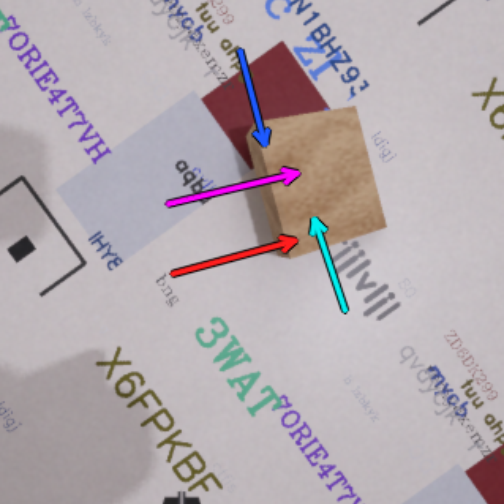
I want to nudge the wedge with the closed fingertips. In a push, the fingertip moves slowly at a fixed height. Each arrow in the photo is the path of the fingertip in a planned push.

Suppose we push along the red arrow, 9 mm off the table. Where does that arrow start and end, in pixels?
From (172, 273) to (294, 240)

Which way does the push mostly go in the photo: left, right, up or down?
right

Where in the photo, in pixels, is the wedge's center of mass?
(306, 183)

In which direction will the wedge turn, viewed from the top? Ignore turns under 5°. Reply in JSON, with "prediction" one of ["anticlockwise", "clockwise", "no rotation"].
{"prediction": "anticlockwise"}
